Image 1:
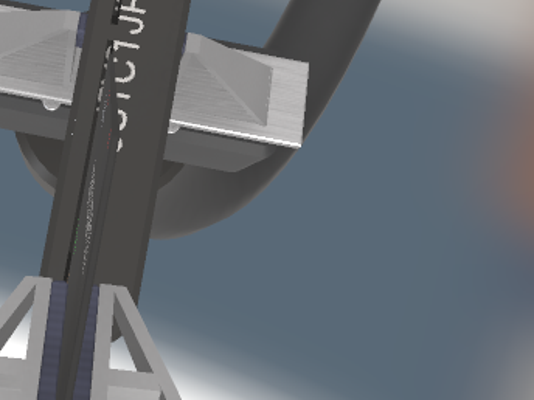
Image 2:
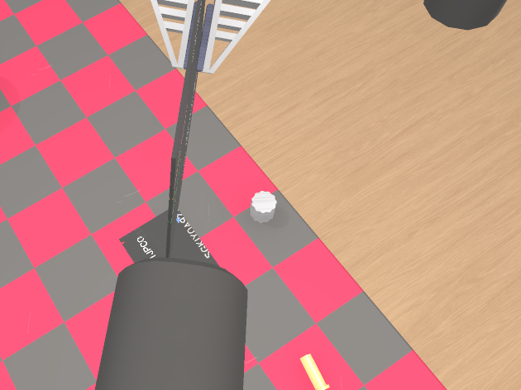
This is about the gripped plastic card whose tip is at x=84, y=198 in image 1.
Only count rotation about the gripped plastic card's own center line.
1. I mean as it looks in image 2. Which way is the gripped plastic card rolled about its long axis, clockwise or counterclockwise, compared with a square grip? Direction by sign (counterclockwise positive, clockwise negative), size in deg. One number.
4
